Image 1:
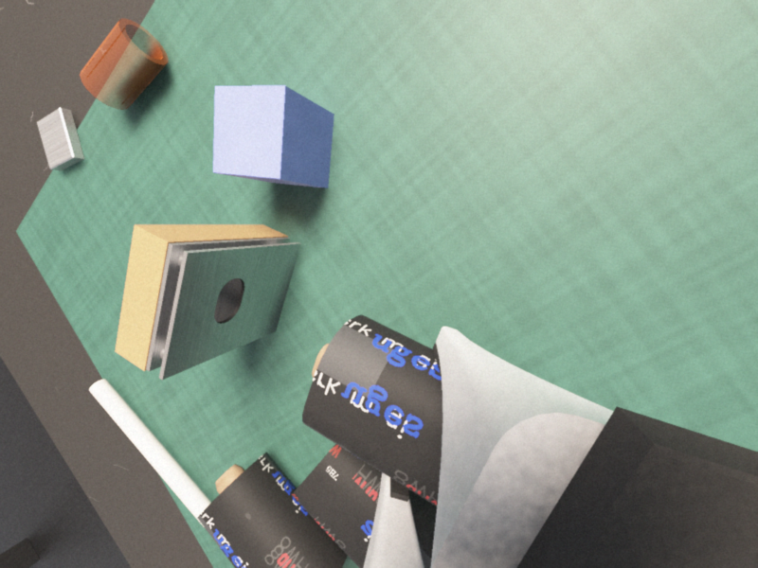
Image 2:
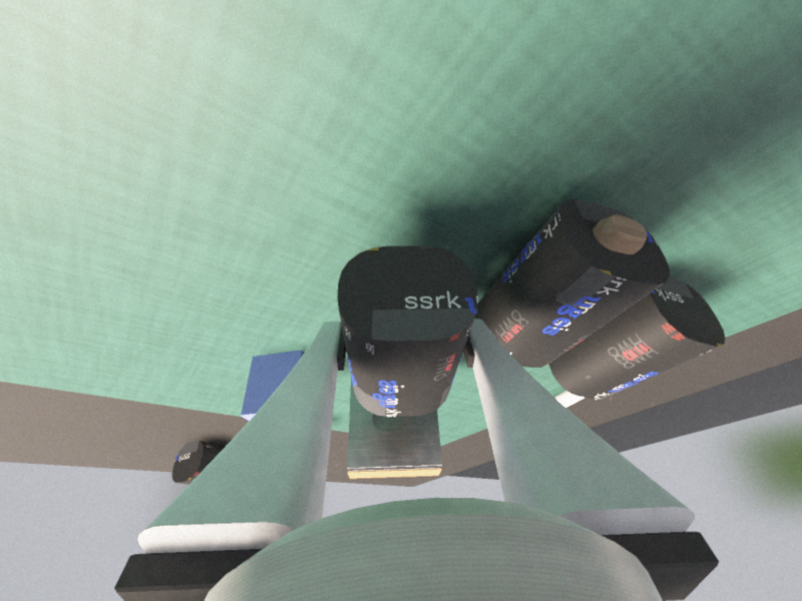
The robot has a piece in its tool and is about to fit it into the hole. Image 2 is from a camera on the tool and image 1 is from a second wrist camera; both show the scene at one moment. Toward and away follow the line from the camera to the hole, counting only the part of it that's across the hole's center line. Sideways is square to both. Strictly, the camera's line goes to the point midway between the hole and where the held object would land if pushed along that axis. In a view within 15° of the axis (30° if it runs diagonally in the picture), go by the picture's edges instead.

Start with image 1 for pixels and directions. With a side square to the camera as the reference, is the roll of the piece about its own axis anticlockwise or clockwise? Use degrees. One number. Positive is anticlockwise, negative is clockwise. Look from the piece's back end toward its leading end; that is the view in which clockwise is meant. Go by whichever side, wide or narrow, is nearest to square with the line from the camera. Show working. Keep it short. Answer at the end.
Across its leading end, its midline runs from (316, 375) to (326, 344)
Square to the camera, that would run from (311, 377) to (330, 343)
So it's rolled about 32° anticlockwise
So: 32
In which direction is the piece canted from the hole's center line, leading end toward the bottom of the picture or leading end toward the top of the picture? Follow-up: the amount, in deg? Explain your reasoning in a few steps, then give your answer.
Leading end at (321, 360)
30 mm back along its center line: (397, 402)
If it were straight, that would be at (397, 402)
The difference has a component of 0.0 px toward the top of the picture
At about 3.19 px/mm, that's 0.0 / 3.19 = 0.0 mm
Its back end leans asin(0.0 / 30) = 0° that way
So: 0 degrees
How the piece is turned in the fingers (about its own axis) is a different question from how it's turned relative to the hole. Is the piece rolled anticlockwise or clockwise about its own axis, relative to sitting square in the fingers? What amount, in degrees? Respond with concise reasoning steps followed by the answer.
Across its leading end, its midline runs from (316, 375) to (326, 344)
Square in the fingers, that would run from (316, 375) to (326, 344)
So it's rolled about 0°
So: 0 degrees
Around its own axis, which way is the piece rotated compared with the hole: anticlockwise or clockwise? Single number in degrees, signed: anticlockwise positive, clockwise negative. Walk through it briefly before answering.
Across its leading end, its midline runs from (316, 375) to (326, 344)
Matched to the hole, that would run from (316, 375) to (326, 344)
So it's rolled about 0°
So: 0
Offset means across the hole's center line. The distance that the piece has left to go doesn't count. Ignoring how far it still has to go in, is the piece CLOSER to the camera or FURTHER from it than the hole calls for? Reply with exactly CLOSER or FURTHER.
FURTHER
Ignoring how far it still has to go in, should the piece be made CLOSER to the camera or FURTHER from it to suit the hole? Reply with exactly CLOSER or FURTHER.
CLOSER
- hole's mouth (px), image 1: (230, 301)
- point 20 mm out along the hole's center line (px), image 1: (272, 324)
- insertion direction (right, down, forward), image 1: [-0.87, -0.40, 0.28]
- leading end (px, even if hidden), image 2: (401, 382)
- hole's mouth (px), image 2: (390, 418)
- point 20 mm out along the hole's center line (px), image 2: (390, 404)
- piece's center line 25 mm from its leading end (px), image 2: (403, 355)
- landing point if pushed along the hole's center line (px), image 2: (399, 413)
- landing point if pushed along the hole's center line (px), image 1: (231, 310)
